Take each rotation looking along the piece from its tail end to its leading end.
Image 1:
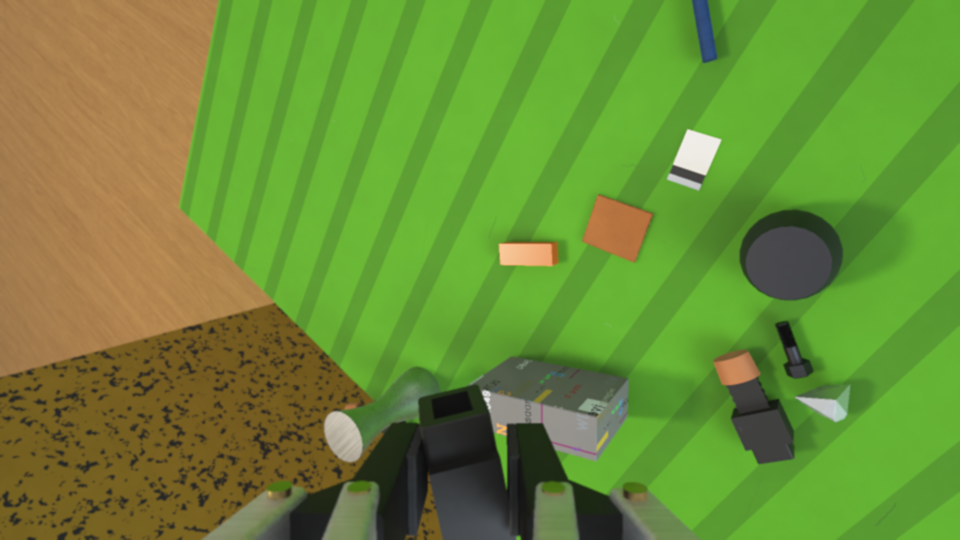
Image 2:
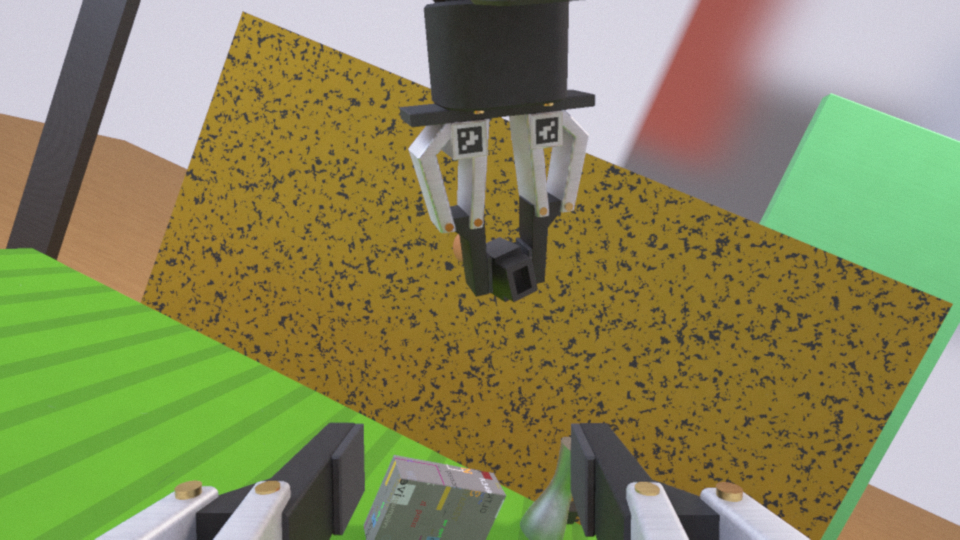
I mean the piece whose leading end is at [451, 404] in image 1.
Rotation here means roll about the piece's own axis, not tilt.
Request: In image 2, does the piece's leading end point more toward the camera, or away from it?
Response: Toward

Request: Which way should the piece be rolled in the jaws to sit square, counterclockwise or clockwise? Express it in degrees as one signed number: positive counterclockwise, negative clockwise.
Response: 9

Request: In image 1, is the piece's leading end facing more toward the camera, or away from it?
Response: Toward
